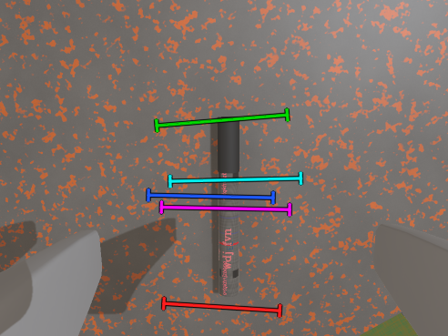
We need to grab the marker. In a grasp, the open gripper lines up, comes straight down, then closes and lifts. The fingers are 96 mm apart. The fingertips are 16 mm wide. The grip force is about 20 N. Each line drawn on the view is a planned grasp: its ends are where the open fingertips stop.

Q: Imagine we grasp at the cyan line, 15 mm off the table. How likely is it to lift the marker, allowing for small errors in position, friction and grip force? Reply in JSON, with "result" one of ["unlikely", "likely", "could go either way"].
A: {"result": "unlikely"}
